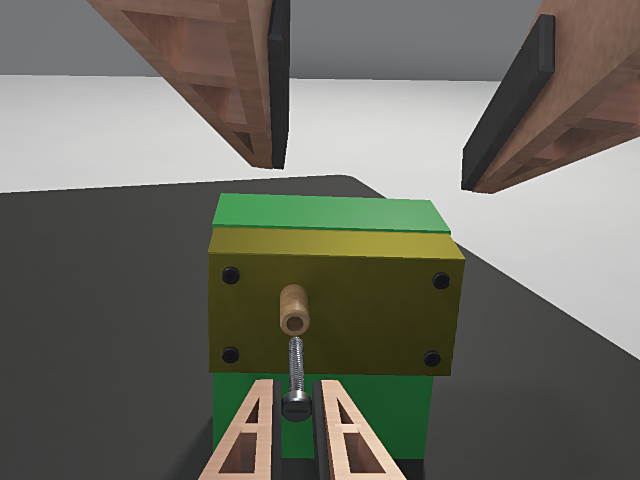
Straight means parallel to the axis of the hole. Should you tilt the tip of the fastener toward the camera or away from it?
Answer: away

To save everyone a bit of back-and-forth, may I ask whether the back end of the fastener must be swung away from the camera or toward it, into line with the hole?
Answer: Toward

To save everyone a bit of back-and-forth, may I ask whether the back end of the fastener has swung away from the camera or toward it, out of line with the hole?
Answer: Away

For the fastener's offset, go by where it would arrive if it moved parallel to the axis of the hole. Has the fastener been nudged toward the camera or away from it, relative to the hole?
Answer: Toward it
